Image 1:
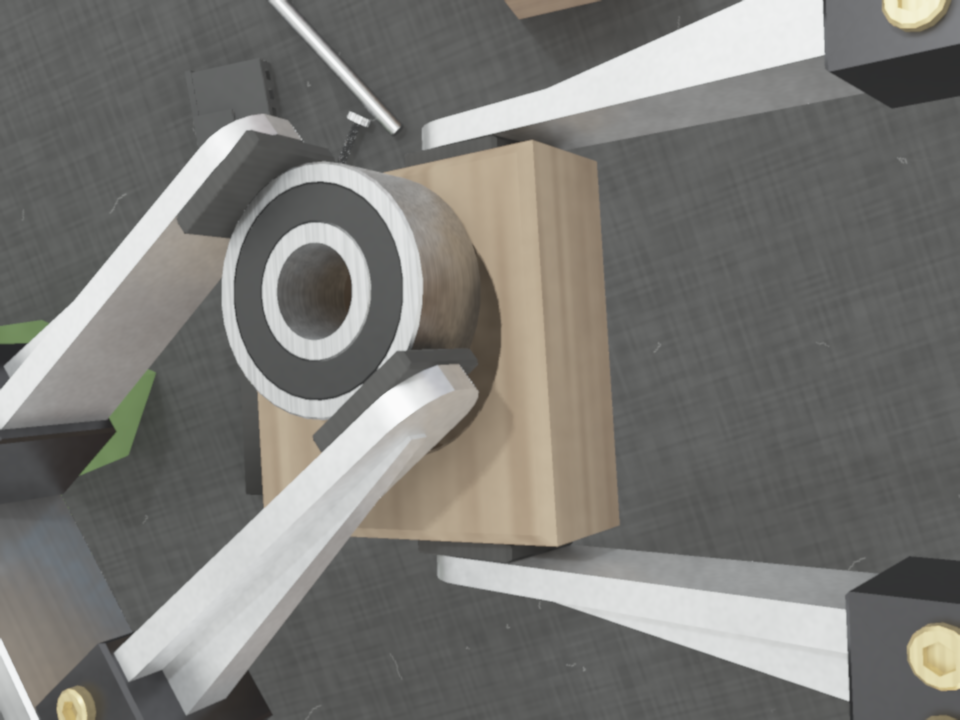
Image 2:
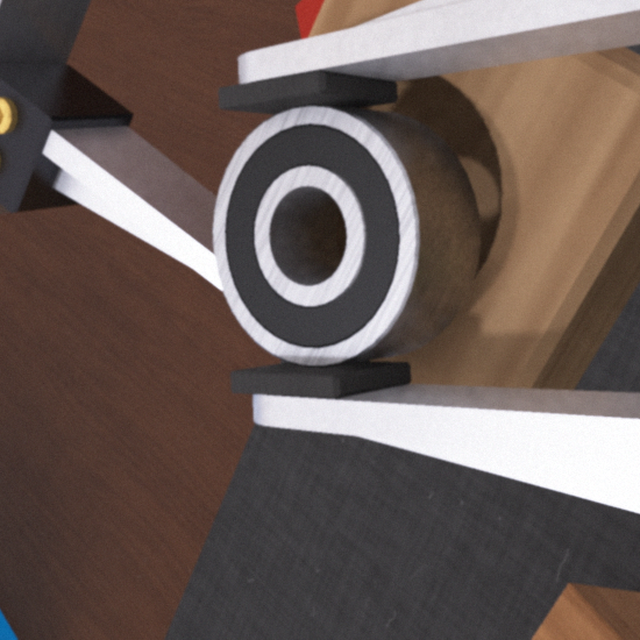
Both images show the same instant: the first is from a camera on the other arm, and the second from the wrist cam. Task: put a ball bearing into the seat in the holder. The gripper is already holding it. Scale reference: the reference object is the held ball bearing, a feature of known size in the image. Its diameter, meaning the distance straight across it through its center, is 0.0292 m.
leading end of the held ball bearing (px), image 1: [379, 294]
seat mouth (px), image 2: [385, 190]
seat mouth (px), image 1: [397, 333]
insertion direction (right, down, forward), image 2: [0.61, -0.05, 0.79]
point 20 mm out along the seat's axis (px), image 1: [280, 332]

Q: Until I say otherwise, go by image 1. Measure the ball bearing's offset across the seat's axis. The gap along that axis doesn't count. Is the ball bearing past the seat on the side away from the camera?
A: Yes

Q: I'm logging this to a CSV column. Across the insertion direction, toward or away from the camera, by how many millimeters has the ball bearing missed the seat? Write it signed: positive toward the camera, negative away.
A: -2.3
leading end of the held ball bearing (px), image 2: [373, 234]
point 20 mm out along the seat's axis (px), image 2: [282, 197]
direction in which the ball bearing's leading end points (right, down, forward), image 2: [0.65, -0.01, 0.76]
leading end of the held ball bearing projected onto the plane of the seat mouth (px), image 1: [385, 295]
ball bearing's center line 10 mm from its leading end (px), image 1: [327, 292]
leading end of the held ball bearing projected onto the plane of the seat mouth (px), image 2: [378, 233]
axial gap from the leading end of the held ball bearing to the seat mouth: 1.1 mm

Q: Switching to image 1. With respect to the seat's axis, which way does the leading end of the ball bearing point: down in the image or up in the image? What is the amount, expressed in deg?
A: up, 1 deg

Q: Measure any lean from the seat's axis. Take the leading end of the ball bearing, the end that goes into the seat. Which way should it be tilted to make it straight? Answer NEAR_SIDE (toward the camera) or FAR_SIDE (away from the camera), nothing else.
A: NEAR_SIDE
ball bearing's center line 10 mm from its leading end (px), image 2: [320, 235]

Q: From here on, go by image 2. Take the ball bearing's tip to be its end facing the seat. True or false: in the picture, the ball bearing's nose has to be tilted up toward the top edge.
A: True
